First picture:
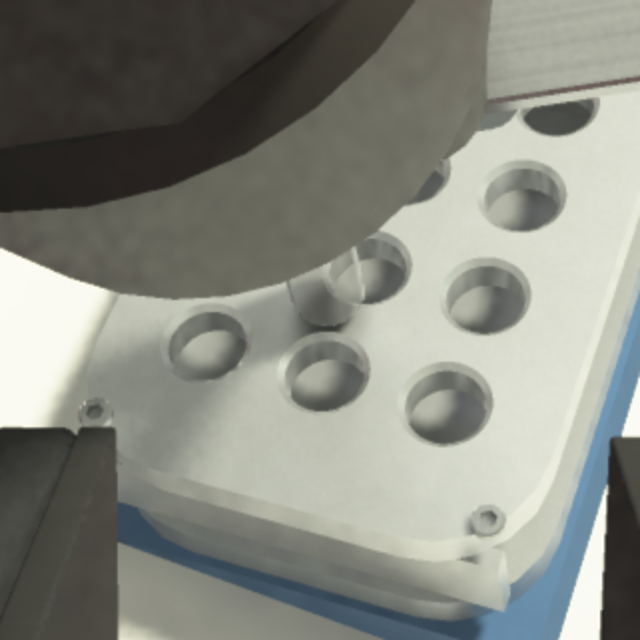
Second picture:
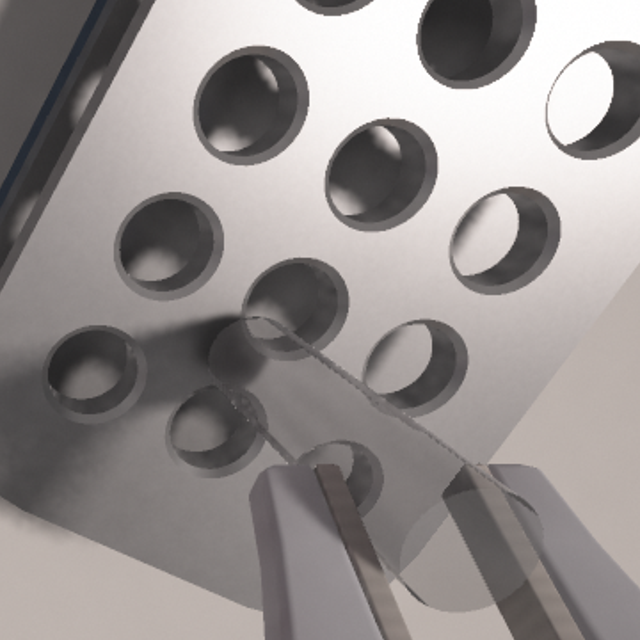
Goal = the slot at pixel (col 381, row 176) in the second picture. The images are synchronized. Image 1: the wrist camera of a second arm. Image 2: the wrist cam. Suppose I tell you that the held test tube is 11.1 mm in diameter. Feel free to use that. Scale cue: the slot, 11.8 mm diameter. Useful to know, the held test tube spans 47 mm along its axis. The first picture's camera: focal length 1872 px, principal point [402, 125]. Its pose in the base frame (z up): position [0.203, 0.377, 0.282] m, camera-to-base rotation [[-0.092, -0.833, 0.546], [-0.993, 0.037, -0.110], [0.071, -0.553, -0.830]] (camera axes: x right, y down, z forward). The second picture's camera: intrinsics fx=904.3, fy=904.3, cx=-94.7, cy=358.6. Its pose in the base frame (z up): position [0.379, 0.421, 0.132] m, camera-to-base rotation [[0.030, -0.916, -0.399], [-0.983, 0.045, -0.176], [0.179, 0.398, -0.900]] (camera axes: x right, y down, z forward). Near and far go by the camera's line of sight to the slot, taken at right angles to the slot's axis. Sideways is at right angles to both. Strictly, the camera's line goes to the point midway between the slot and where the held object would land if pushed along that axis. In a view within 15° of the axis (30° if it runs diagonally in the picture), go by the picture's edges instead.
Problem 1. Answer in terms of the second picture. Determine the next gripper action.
Shift the held test tube 26.3 mm toward the top of the picture and 2.6 mm to the far side. Then guide it straight in.
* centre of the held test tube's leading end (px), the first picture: [328, 296]
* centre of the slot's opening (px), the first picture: [407, 170]
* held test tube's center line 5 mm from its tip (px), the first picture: [324, 278]
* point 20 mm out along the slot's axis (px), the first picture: [393, 92]
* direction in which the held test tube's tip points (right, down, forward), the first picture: [0.11, 0.60, 0.79]
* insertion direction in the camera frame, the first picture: [0.11, 0.60, 0.79]
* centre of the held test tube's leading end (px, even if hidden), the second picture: [248, 356]
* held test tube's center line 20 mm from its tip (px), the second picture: [317, 417]
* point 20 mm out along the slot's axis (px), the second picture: [482, 203]
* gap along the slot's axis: 2.1 mm
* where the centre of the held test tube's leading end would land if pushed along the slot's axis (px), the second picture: [242, 350]
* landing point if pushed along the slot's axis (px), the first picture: [330, 304]
